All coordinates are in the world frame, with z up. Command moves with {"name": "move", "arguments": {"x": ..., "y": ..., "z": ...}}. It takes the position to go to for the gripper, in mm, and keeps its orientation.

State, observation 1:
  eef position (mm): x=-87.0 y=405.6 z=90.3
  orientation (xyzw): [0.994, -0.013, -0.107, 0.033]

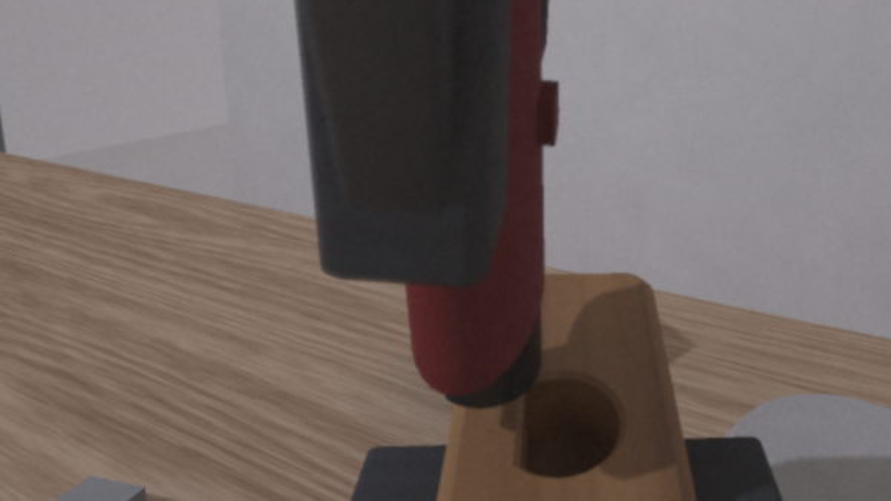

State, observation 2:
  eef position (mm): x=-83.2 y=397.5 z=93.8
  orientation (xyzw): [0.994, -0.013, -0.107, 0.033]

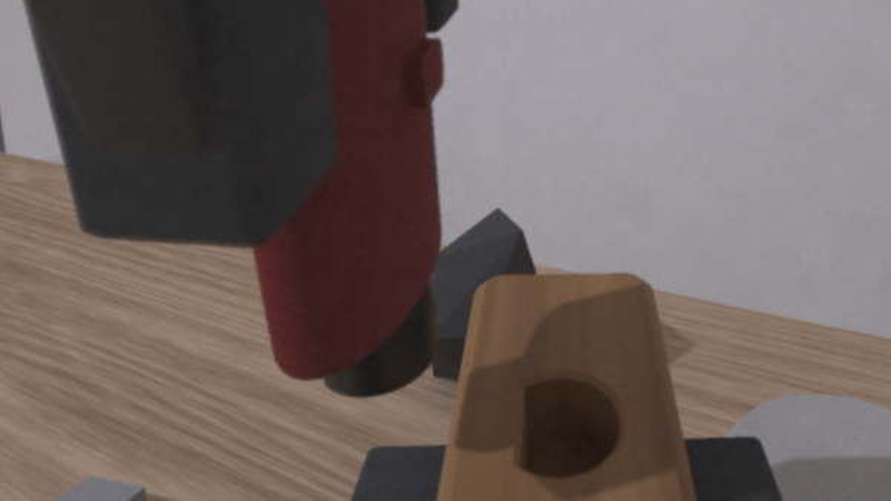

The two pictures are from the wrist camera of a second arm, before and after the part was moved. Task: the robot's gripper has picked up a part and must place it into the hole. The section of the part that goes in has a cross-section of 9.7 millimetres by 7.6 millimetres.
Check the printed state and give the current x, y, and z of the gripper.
x=-83.2 y=397.5 z=93.8
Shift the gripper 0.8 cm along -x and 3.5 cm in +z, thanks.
{"name": "move", "arguments": {"x": -91.2, "y": 397.5, "z": 128.8}}
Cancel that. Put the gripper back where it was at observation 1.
{"name": "move", "arguments": {"x": -87.0, "y": 405.6, "z": 90.3}}
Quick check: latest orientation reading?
[0.994, -0.013, -0.107, 0.033]
